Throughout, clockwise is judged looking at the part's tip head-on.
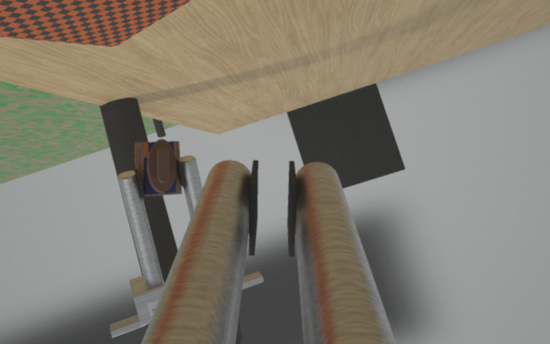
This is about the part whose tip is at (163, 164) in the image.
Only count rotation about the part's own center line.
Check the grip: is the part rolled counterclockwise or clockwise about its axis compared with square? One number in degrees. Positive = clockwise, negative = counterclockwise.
+12
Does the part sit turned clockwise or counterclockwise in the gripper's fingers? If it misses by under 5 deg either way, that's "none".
clockwise
